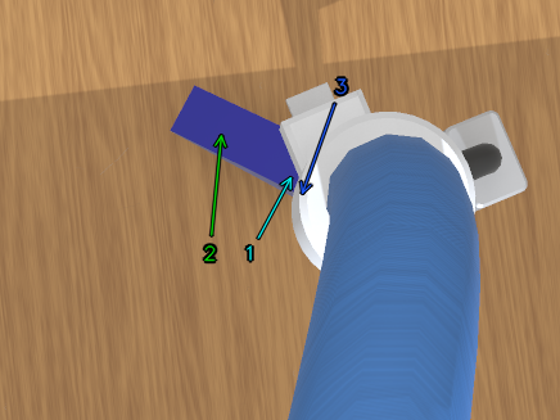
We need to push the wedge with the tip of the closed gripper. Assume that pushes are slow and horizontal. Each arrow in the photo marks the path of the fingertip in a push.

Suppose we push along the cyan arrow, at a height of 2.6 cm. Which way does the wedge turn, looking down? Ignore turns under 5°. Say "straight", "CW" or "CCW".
CCW

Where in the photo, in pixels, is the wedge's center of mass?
[261, 148]

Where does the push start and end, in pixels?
From [258, 238] to [290, 177]
